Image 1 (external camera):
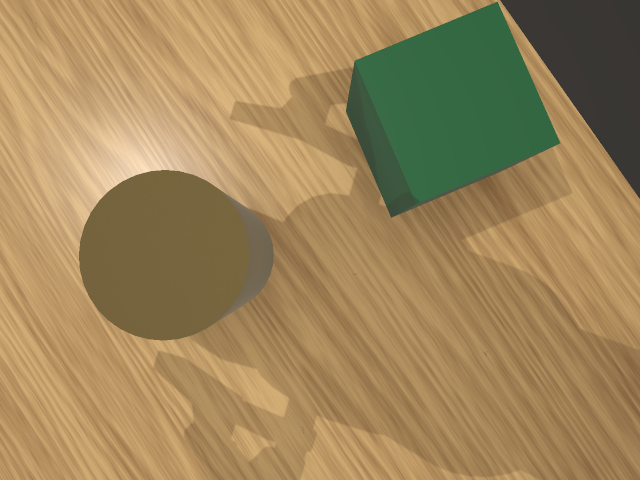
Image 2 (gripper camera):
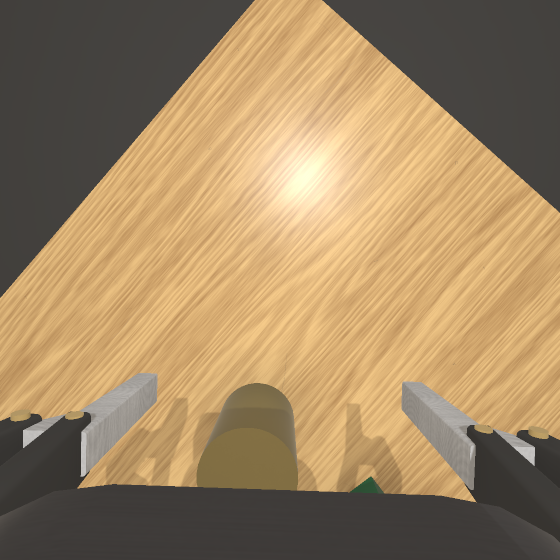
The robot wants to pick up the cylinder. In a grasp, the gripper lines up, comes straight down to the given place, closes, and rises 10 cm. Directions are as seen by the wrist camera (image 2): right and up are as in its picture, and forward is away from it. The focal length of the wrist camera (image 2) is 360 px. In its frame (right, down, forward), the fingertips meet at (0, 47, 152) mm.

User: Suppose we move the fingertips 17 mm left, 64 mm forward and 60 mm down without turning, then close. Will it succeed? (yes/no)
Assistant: yes
